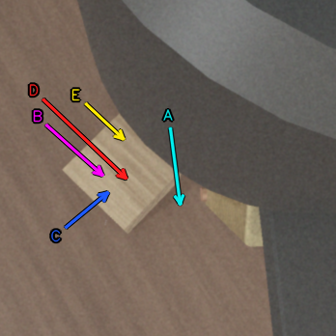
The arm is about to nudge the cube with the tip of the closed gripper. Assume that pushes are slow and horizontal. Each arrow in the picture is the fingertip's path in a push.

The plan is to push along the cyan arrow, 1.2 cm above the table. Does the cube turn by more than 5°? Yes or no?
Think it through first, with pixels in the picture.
The push goes from (170, 128) to (180, 203).
In the picture, it goes mostly down.
The center of mass is at (125, 176).
The push's line passes right of the center of mass.
Pushing down, right of the center of mass, turns it clockwise.
Answer: Yes
